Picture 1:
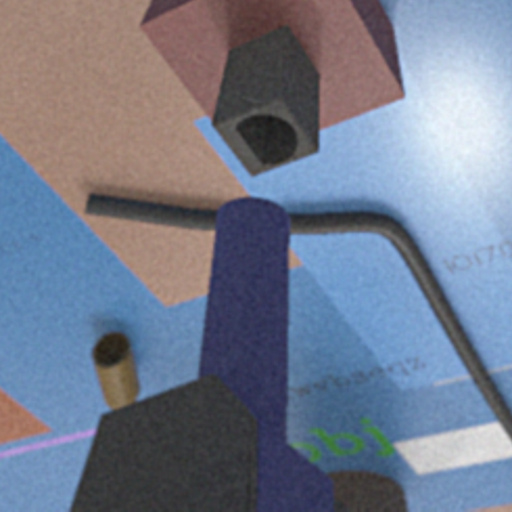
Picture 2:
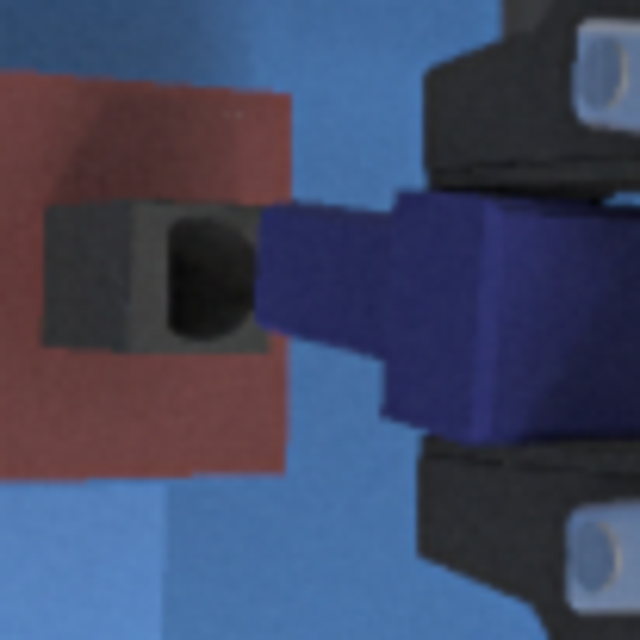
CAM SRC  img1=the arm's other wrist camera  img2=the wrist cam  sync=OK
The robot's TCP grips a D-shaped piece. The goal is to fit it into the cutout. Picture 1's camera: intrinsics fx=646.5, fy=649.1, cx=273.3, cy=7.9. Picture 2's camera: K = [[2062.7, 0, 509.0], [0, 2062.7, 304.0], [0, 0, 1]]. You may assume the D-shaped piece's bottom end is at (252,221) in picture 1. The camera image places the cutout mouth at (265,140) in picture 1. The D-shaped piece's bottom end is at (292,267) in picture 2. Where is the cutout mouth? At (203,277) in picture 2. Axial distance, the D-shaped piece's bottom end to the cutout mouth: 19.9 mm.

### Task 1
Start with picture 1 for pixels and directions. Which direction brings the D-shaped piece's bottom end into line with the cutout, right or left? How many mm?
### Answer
right, 0.5 mm
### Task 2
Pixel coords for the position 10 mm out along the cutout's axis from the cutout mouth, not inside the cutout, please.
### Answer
(260,179)
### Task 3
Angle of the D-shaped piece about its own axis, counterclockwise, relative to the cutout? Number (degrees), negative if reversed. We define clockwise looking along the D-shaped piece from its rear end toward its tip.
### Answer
0
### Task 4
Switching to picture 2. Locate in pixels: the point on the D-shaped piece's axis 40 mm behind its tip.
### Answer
(525,313)
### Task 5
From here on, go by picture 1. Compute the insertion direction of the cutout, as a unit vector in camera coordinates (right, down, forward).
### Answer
[0.07, -0.51, 0.86]
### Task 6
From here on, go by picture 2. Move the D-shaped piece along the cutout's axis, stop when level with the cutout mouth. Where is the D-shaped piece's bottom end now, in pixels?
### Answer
(202,269)
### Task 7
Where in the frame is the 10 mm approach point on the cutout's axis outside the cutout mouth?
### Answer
(246,277)
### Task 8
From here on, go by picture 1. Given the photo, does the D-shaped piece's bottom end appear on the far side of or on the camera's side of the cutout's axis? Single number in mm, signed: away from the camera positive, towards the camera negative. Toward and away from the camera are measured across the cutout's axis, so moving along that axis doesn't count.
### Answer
-0.6
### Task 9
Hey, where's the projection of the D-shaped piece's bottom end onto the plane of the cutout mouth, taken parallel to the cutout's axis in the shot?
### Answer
(262,137)
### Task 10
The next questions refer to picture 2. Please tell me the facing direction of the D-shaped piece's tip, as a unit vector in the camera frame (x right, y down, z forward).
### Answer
[-0.52, -0.10, 0.85]
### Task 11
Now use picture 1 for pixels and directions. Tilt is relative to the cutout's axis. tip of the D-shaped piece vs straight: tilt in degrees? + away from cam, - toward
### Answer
-5°
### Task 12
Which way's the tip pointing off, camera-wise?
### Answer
Toward the camera.
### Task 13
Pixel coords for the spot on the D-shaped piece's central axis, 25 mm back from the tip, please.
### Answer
(241,384)
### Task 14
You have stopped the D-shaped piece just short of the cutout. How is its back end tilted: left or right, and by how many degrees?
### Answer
Right, 3°
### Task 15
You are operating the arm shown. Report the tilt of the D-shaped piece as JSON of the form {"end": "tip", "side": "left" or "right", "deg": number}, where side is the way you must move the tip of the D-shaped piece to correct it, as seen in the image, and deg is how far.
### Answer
{"end": "tip", "side": "right", "deg": 3}
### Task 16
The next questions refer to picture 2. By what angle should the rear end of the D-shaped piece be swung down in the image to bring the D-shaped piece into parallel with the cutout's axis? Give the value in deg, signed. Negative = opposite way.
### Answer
-5
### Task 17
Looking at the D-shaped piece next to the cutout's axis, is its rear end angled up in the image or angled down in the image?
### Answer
down
